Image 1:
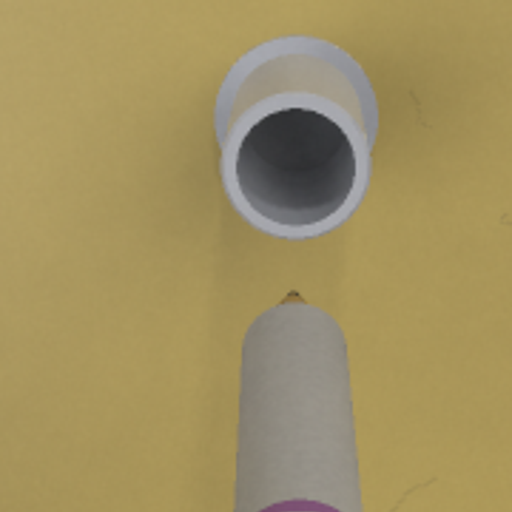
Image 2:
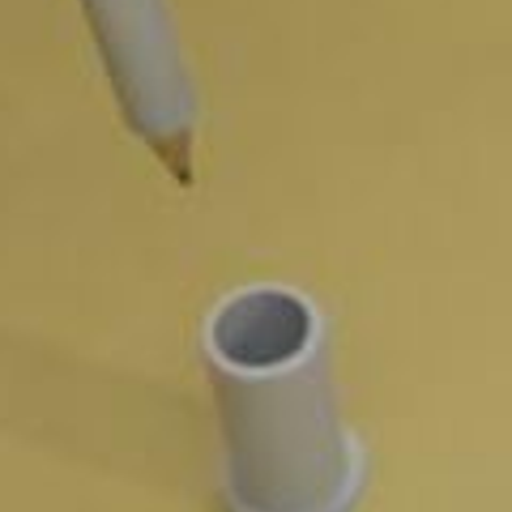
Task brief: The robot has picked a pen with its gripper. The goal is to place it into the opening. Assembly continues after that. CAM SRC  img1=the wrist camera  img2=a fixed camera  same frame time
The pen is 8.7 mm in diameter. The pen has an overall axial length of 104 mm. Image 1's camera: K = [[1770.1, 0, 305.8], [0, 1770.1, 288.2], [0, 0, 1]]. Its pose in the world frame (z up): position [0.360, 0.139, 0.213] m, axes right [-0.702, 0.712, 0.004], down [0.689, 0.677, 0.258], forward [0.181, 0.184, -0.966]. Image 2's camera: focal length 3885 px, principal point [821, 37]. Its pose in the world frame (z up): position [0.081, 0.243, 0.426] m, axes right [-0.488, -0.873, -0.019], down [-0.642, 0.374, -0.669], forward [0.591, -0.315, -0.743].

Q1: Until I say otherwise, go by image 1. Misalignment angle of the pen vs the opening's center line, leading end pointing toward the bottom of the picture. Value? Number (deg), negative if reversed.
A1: -5
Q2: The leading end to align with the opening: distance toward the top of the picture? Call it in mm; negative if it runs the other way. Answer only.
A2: 6
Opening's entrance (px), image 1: [296, 167]
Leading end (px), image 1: [293, 295]
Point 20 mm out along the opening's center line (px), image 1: [295, 209]
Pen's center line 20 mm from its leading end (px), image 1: [295, 383]
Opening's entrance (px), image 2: [261, 328]
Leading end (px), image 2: [186, 183]
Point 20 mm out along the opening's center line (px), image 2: [241, 229]
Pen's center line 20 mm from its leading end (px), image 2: [147, 74]
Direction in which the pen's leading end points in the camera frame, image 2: [0.11, 0.68, 0.73]
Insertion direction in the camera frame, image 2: [0.02, 0.67, 0.74]
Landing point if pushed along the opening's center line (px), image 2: [215, 316]
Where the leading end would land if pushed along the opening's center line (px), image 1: [293, 228]
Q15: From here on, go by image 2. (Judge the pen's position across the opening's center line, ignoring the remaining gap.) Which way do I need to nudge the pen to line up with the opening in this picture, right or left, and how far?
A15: Right, 5 mm
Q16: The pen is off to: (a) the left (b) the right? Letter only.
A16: a
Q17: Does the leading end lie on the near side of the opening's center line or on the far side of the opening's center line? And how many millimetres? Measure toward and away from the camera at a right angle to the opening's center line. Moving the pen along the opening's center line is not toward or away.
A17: 4 mm to the far side
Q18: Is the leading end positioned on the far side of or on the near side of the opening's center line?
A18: Far side
